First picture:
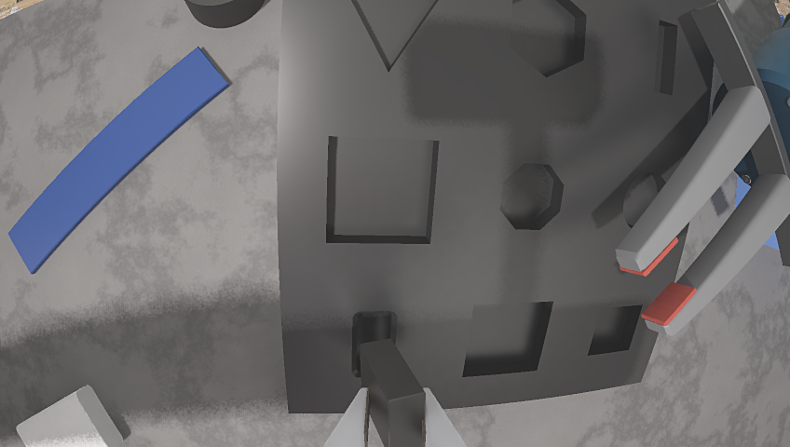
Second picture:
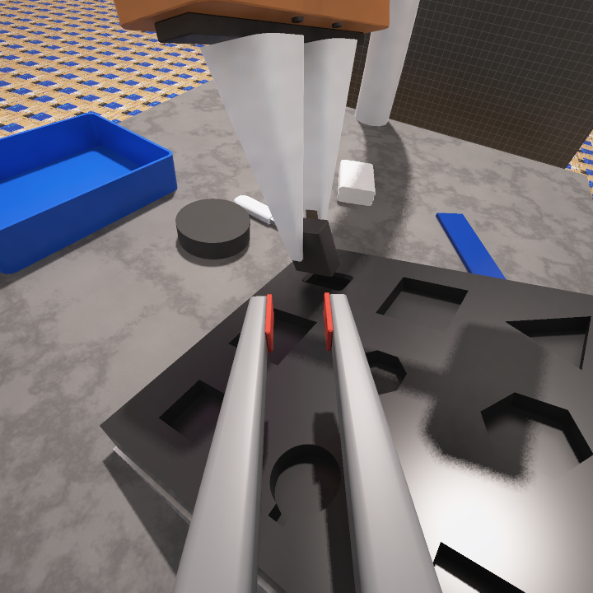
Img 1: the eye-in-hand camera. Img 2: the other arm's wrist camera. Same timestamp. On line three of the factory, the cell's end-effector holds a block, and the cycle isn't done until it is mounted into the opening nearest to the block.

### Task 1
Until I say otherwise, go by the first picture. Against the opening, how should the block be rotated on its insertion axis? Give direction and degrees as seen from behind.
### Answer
Clockwise 4°
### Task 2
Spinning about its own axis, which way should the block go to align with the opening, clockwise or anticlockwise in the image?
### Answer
It should go clockwise.
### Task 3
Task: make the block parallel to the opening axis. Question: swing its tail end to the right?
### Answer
No
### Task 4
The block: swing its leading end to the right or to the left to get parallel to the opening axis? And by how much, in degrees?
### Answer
11° right
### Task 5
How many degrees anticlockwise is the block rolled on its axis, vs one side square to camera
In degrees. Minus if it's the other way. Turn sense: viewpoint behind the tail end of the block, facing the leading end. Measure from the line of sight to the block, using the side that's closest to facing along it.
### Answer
-20
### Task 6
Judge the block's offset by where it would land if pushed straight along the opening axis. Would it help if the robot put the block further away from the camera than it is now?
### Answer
No
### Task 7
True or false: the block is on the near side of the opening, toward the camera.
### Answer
False
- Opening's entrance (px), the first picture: (373, 346)
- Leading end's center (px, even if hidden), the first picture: (376, 369)
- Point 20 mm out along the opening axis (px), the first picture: (379, 376)
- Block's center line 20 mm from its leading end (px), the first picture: (392, 400)
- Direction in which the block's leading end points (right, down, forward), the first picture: [-0.33, -0.30, 0.90]
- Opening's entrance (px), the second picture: (327, 278)
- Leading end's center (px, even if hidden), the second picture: (317, 267)
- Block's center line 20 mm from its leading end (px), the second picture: (309, 243)
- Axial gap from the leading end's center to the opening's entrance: 0.78 cm
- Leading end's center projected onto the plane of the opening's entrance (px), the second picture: (319, 277)
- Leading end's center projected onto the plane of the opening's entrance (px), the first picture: (374, 357)
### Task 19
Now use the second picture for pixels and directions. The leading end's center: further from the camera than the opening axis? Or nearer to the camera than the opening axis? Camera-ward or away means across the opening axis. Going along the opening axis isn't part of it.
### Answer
Further
